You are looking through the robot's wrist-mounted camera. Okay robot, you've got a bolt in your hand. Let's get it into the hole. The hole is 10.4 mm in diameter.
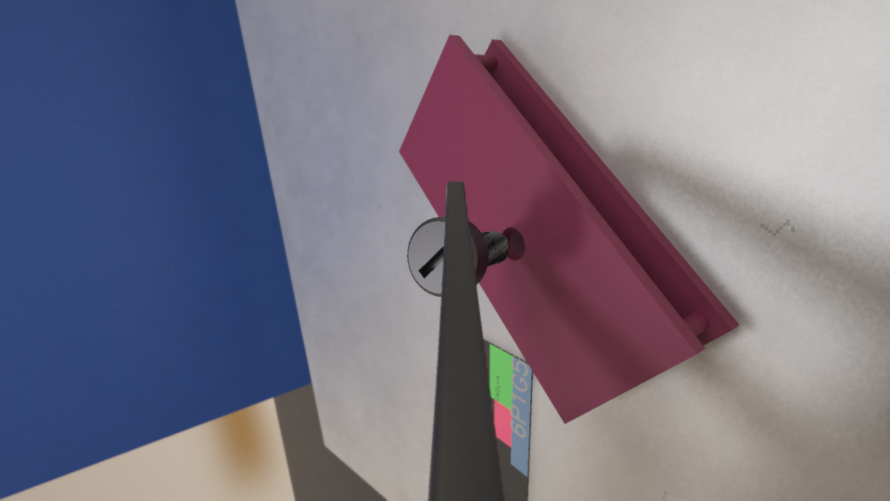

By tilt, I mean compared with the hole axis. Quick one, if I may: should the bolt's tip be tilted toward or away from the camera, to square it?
Toward
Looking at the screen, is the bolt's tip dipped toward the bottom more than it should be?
Yes
